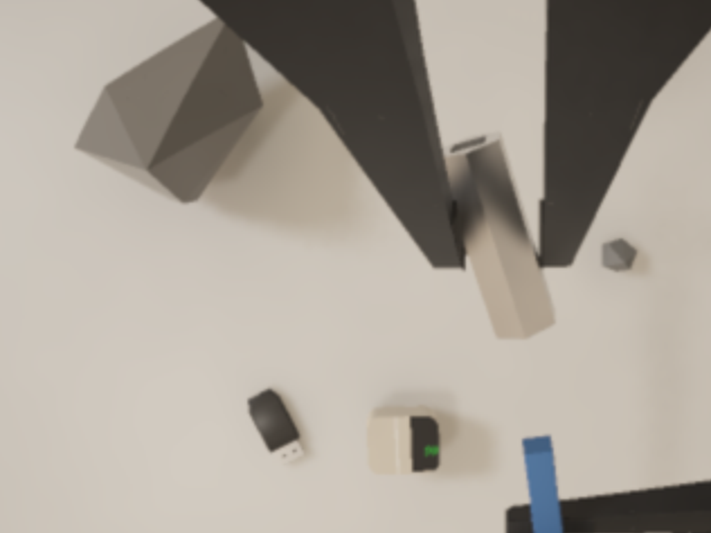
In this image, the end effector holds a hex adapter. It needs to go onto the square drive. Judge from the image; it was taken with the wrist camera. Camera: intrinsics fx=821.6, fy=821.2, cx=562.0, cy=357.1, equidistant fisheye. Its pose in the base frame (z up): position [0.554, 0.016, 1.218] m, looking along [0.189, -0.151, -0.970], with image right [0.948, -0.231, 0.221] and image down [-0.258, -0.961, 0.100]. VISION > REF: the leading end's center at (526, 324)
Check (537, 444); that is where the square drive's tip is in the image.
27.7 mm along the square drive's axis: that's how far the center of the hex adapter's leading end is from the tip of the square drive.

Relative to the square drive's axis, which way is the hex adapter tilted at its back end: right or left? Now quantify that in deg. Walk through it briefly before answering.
Leading end at (526, 324)
30 mm back along its center line: (481, 184)
If it were straight, that would be at (509, 178)
The difference has a component of 29.1 px left
At about 5.44 px/mm, that's 29.1 / 5.44 = 5.3 mm
Its back end leans asin(5.3 / 30) = 10° that way, so its leading end points right
So: 10° left

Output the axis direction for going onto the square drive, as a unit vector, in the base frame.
[-0.06, -0.93, -0.35]

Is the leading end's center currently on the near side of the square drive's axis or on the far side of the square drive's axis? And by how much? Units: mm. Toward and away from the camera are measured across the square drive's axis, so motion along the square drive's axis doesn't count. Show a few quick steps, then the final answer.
Leading end at (526, 324), square drive at (537, 444)
Gap along the axis ≈ 27.7 mm
Pushed straight on, it lands at (540, 440)
Its miss has a component of 3.5 px to the far side
Scale that way ≈ 2.6 px/mm
Offset = 3.5 / 2.6 = 1.3 mm
So: 1.3 mm to the far side

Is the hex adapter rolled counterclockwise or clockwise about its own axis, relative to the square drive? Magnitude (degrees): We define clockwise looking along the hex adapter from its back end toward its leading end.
5° clockwise

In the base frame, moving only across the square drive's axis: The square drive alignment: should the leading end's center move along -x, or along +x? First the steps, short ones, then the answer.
Move right ≈ -0.7 mm, along [0.98, -0.12, 0.17]
Move to the far side ≈ -1.3 mm, along [0.20, 0.33, -0.92]
x: -0.7 × 0.98 + -1.3 × 0.2 = -0.9 mm
So: -x

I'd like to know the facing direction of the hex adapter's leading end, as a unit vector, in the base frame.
[0.12, -0.94, -0.31]

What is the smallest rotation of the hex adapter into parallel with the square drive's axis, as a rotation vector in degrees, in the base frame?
[2, 3, -9]

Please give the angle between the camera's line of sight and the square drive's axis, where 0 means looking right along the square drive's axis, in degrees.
56

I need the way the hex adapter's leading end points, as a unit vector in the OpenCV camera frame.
[0.26, 0.85, 0.46]

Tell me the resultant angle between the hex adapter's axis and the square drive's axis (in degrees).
10
